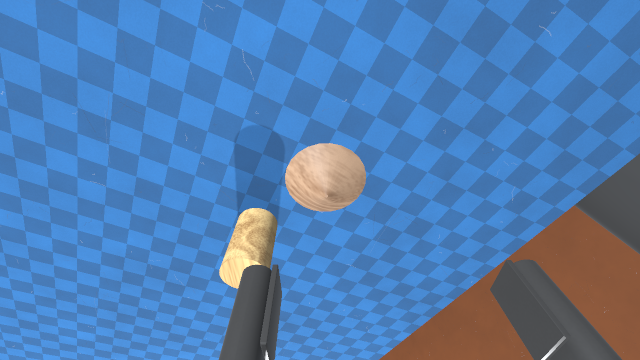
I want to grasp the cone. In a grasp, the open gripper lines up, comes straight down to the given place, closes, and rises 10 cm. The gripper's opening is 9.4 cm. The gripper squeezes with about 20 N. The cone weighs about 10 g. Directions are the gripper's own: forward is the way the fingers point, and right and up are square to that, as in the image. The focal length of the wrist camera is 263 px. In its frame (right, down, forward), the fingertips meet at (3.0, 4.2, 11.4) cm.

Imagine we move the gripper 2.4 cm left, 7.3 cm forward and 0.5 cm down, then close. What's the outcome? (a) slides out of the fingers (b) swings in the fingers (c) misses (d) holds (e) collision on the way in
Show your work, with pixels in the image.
Open fingertips: (257, 191) and (395, 188)
Their height above the table: 1.2 cm
Way in: clear.
The fingers overlap it by 0.7 cm from their tips.
They meet a corner or a slope.
That's too steep for friction to hold.
Answer: a
